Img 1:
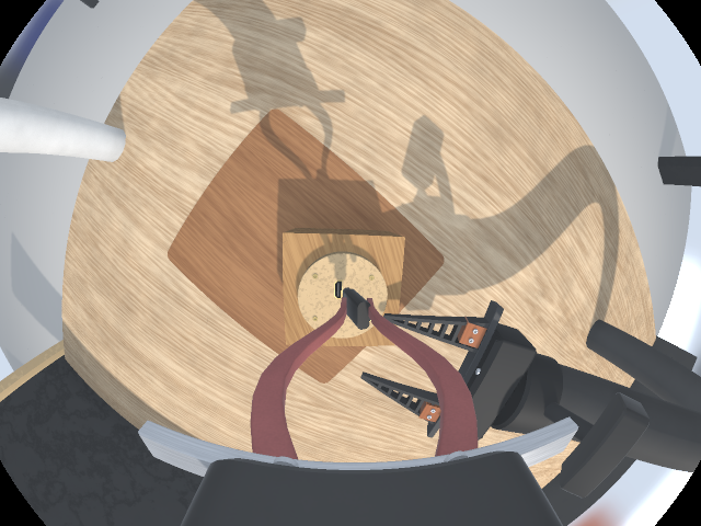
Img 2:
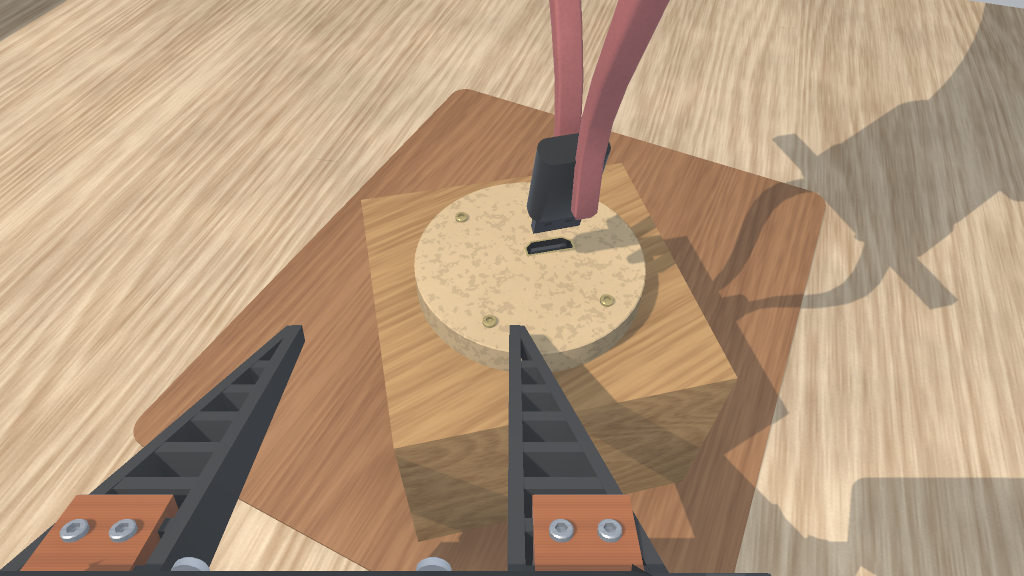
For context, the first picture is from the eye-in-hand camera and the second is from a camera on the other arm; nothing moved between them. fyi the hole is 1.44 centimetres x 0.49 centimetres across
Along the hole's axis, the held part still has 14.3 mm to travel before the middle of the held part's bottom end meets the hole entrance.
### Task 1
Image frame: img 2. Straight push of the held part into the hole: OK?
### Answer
No. Swing the held part's rear end 4.8 degrees left and 14.4 degrees to the far side, pivoting on its tip. Shift the held part 1 mm left and 5 mm to the far side. Then push it straight in.
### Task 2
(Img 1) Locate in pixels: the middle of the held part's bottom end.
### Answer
[345, 296]
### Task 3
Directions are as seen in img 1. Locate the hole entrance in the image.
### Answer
[338, 289]
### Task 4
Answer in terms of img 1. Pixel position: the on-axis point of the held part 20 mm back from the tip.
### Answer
[354, 306]
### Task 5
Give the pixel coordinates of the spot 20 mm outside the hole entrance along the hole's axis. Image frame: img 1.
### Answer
[338, 298]
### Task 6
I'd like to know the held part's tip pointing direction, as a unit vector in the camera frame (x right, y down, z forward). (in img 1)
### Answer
[-0.33, -0.20, 0.92]
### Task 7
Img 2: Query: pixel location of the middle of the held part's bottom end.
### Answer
[554, 223]
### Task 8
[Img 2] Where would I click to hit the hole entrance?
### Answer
[548, 245]
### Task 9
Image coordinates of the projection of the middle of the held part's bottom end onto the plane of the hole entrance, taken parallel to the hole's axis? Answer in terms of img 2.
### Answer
[551, 256]
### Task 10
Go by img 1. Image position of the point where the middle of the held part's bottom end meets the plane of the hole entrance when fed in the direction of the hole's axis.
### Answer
[344, 290]
